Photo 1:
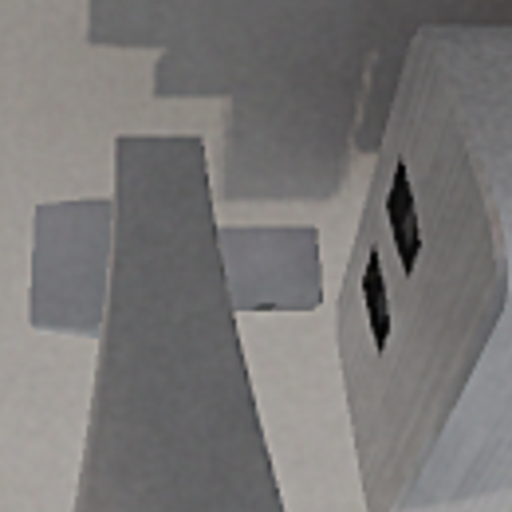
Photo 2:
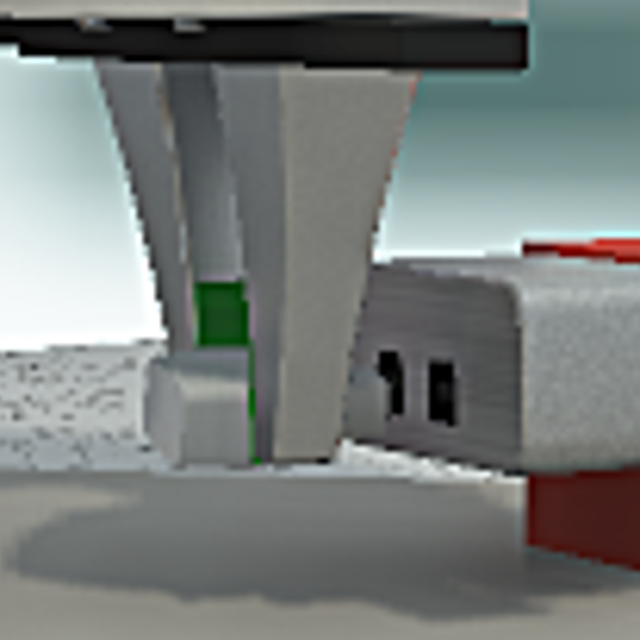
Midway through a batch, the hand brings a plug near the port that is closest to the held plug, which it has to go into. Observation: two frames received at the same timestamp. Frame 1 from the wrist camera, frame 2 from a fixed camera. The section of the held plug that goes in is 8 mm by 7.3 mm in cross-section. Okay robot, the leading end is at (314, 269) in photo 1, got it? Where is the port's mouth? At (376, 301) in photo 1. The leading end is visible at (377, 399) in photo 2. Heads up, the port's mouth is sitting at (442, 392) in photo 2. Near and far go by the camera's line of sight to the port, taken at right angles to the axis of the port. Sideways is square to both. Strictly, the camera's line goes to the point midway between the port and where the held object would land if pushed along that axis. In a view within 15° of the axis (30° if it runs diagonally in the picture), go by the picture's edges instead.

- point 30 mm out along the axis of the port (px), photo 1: (108, 301)
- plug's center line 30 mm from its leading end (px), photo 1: (41, 269)
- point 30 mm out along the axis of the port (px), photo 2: (233, 403)
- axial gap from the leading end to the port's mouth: 7.4 mm
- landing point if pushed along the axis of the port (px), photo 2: (427, 397)
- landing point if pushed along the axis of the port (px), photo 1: (381, 269)
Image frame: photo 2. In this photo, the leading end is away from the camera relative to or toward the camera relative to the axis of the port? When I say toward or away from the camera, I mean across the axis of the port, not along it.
away
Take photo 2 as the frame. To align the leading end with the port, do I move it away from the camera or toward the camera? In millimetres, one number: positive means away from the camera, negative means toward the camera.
-5.0
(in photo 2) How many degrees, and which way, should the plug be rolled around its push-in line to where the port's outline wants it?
19° counterclockwise.
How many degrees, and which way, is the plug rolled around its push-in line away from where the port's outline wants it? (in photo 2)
19° clockwise.
